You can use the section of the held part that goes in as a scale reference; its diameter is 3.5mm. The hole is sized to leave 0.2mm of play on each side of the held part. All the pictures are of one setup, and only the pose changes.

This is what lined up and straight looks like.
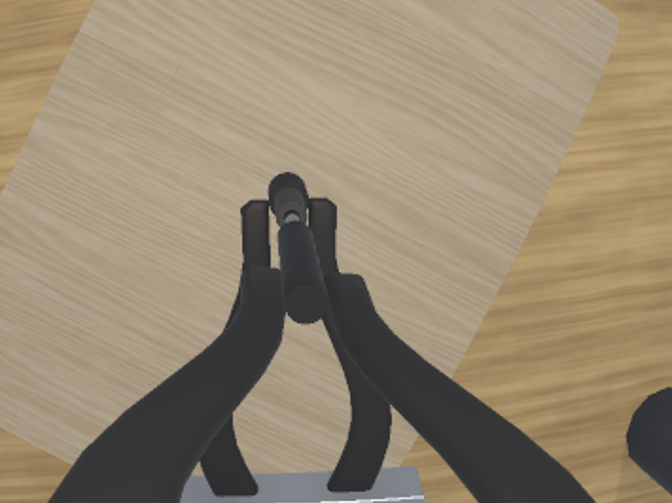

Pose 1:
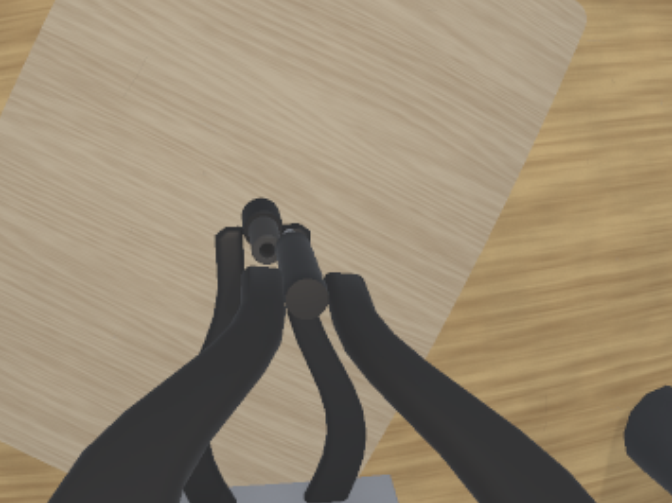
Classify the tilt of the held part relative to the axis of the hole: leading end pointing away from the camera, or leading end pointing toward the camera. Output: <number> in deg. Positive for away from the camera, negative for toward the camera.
+8

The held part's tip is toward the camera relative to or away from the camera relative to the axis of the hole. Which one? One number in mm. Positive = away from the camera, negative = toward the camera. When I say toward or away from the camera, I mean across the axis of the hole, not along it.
-2.6

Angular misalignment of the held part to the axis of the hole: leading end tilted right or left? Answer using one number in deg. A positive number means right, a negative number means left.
0

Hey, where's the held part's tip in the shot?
(289, 235)

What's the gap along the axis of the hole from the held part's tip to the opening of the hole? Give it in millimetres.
0.4 mm

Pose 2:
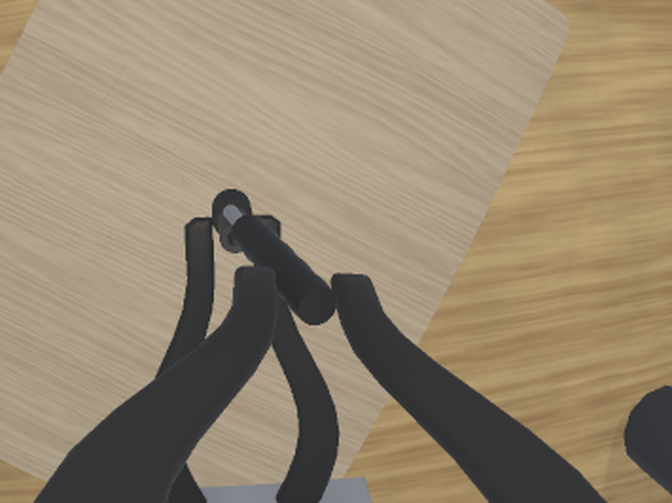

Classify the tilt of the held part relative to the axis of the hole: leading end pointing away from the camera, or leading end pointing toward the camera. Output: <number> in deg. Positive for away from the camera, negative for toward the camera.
-5

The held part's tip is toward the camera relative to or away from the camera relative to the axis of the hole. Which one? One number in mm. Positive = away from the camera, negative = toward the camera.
-7.4

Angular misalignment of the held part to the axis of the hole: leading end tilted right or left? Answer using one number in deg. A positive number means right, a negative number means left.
-15

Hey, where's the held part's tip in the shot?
(229, 211)

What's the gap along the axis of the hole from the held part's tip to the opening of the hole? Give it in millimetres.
0.6 mm

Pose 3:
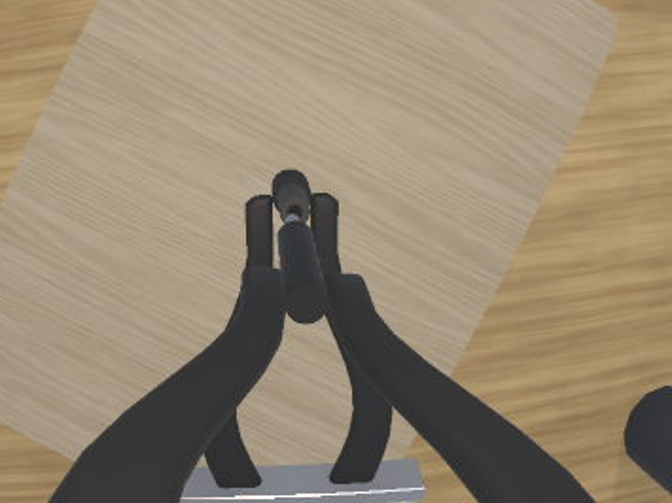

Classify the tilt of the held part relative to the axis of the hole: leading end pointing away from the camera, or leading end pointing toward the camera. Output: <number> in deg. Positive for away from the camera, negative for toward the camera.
0

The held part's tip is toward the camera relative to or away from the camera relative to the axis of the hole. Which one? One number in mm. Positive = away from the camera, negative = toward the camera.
-0.3

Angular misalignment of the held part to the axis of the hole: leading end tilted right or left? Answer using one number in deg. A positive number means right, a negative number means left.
0

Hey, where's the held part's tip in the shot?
(292, 220)

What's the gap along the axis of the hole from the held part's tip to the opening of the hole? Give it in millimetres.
7.5 mm

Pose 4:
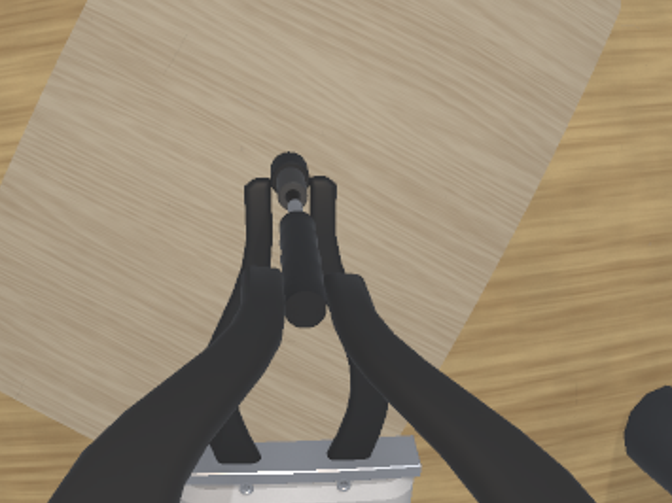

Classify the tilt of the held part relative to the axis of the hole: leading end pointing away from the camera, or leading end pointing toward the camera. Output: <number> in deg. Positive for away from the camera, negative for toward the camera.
-3

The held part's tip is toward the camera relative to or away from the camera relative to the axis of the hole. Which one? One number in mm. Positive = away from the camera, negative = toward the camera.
-1.2

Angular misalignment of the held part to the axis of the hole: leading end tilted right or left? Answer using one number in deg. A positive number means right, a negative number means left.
+1

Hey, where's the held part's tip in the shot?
(294, 205)

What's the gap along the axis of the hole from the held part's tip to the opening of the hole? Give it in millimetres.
11.1 mm

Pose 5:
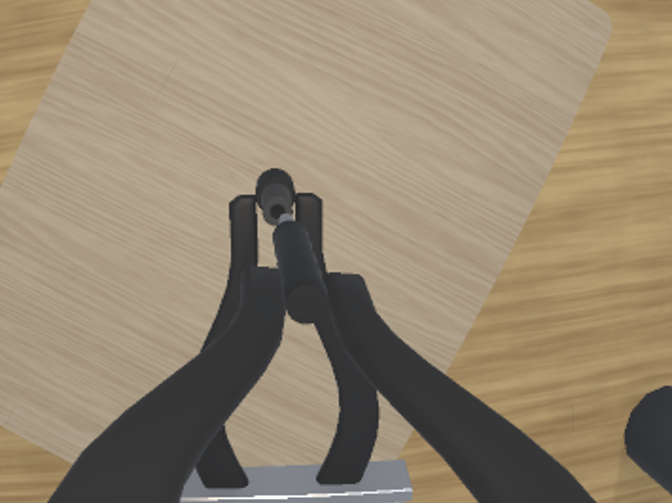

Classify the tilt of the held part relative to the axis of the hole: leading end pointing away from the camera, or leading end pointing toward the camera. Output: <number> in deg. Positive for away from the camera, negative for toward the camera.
-1

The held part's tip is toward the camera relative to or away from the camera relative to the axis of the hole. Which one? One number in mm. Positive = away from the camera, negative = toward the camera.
+0.4

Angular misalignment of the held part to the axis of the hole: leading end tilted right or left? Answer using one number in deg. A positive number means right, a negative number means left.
-2

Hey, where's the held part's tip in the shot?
(285, 220)

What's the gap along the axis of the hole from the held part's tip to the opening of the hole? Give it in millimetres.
6.7 mm

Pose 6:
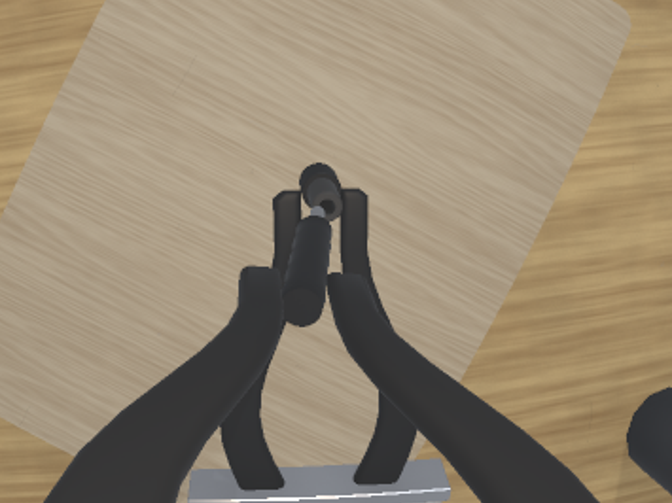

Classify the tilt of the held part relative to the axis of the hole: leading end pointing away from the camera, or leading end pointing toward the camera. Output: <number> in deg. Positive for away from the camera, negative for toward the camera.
0

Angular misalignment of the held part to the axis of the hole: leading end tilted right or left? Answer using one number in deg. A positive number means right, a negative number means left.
+8

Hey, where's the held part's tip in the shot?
(317, 212)

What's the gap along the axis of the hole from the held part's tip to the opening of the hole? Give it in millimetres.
2.9 mm

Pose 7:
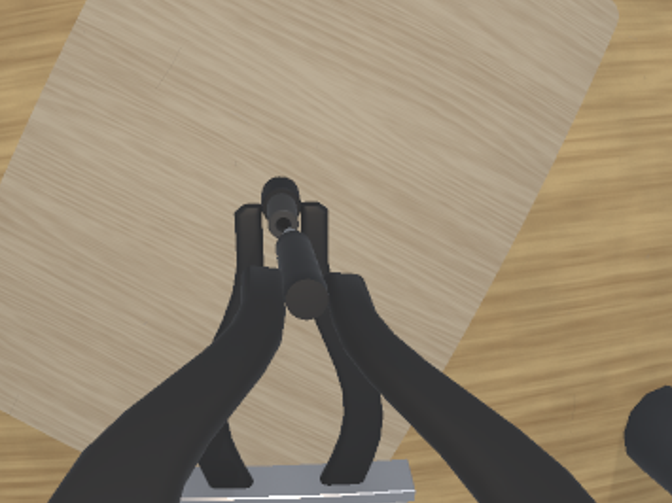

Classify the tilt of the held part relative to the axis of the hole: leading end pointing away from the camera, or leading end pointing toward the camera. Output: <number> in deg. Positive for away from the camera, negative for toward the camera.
+7

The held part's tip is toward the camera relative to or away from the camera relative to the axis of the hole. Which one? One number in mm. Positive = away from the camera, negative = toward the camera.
+0.8

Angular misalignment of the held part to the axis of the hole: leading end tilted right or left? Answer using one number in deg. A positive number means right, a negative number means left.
-2

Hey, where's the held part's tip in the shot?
(289, 234)

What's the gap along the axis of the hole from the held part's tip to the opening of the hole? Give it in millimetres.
5.5 mm
